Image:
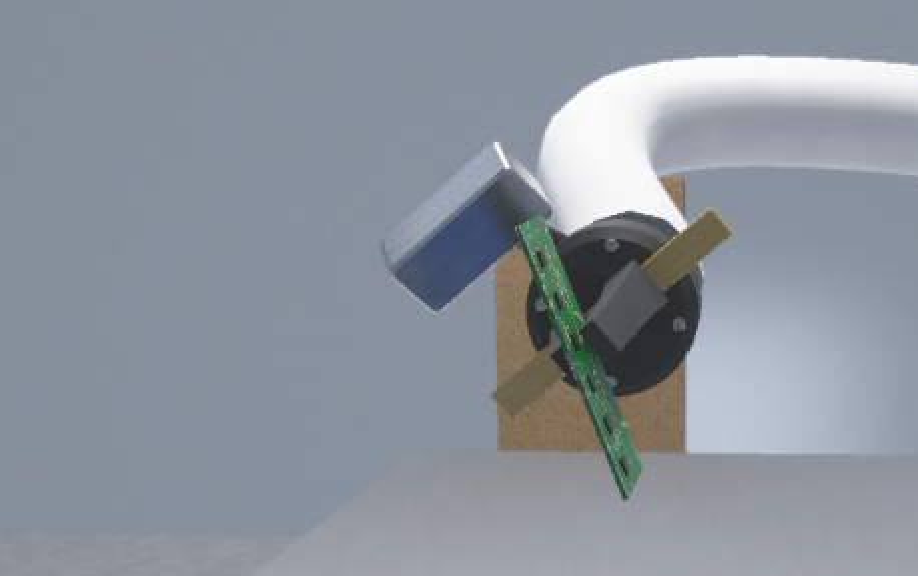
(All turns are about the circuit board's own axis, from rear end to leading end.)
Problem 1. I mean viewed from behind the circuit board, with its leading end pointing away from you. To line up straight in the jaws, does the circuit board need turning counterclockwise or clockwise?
Clockwise
